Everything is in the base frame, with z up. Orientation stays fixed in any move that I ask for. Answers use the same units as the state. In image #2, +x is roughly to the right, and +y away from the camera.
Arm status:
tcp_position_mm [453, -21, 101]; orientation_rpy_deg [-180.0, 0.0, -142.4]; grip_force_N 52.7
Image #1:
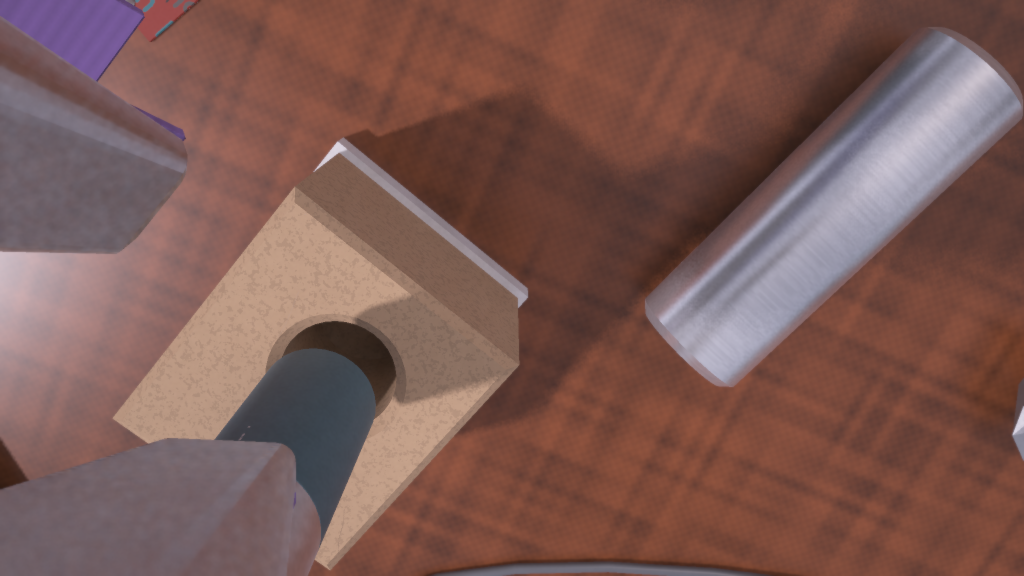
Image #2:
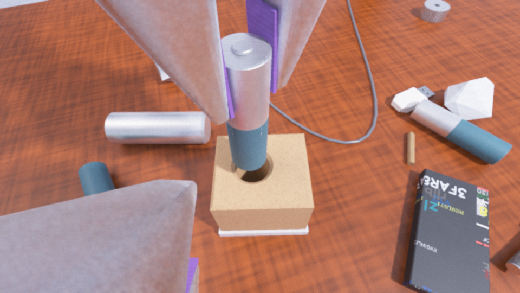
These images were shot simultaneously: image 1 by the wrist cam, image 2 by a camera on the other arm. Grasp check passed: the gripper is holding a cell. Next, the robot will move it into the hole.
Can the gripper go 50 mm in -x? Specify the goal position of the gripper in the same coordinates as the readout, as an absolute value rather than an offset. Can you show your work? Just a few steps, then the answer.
Now at [453, -21, 101]
Move by [-50, 0, 0]
x: 453 - 50 = 403
y: -21 + 0 = -21
z: 101 + 0 = 101
So: [403, -21, 101]
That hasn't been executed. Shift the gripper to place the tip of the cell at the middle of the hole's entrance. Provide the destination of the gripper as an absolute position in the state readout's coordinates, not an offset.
[454, -20, 89]
